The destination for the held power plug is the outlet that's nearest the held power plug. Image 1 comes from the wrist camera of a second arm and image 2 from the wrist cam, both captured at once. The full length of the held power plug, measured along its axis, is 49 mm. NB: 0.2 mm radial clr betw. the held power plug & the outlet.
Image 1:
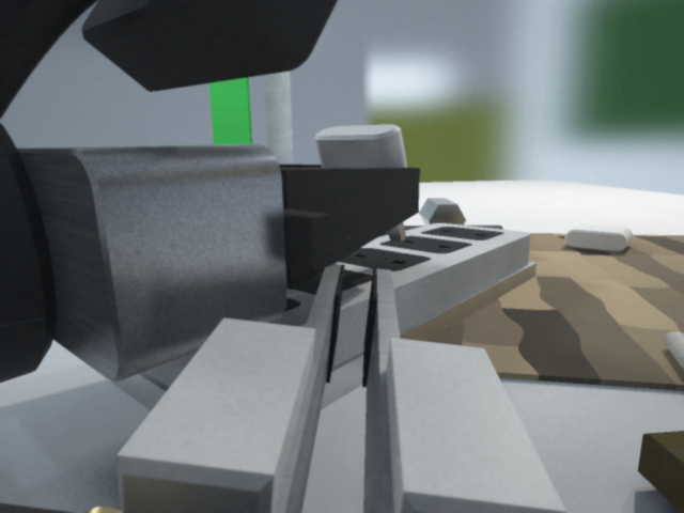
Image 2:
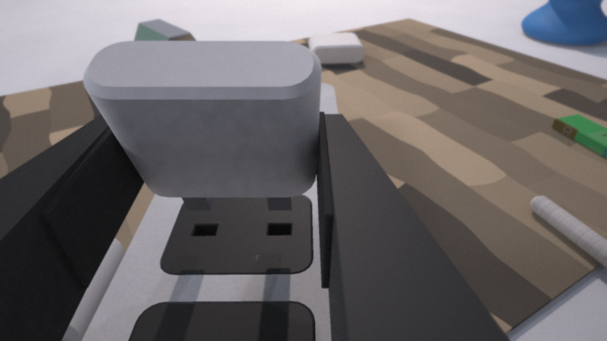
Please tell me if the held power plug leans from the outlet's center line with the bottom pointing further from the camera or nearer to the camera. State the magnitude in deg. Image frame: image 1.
Further, 17°
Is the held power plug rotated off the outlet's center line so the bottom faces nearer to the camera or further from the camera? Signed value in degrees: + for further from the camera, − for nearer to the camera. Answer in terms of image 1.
17
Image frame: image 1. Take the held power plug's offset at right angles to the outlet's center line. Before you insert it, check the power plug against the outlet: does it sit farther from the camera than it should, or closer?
Closer
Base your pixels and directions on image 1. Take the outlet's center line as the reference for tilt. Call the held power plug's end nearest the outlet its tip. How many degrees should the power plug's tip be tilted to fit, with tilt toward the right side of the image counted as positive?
-11°
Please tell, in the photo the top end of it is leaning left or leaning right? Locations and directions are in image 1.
left
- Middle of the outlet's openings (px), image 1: (378, 258)
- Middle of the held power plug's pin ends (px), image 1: (378, 236)
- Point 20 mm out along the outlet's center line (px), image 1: (378, 215)
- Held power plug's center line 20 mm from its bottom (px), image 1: (369, 196)
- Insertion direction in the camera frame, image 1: [0.01, 0.97, 0.23]
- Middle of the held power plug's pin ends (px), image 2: (240, 204)
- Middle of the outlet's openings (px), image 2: (242, 229)
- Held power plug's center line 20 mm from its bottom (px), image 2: (229, 162)
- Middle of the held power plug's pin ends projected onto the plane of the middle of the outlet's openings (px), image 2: (244, 232)
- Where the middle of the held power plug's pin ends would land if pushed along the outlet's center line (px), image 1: (378, 259)
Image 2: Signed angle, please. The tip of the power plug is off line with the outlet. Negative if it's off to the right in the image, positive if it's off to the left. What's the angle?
-4°
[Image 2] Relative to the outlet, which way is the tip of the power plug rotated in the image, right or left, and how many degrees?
Right, 4 degrees
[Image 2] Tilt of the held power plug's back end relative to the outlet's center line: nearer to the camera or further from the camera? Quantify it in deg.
Nearer, 20°
